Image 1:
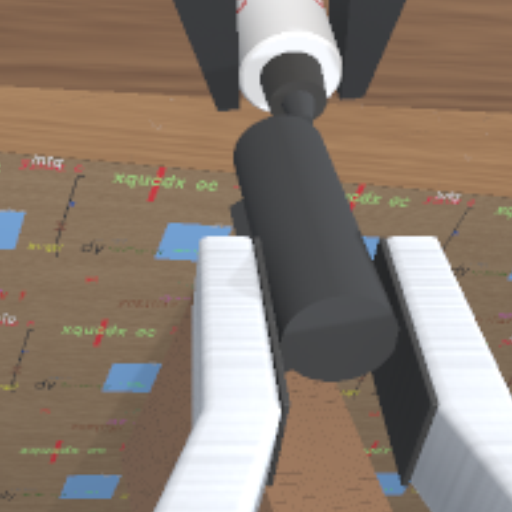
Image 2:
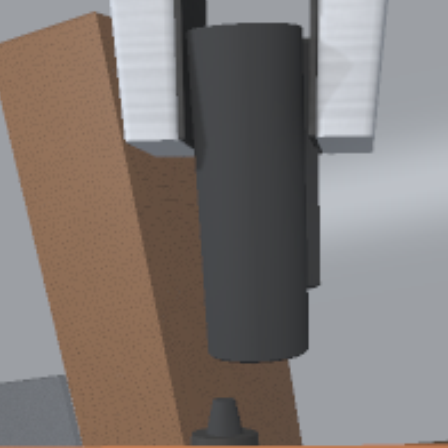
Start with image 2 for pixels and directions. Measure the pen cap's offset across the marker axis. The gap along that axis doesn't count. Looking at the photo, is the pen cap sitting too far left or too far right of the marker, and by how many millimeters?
Too far right, 5.3 mm
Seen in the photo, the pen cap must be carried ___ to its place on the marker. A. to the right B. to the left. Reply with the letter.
B
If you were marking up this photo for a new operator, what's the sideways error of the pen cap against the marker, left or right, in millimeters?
Right, 5.3 mm
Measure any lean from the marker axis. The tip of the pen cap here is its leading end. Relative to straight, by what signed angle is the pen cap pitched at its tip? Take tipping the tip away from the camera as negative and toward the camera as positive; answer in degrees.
-7°
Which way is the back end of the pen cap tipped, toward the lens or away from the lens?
Toward the lens
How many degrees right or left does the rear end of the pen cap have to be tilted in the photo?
2° right.
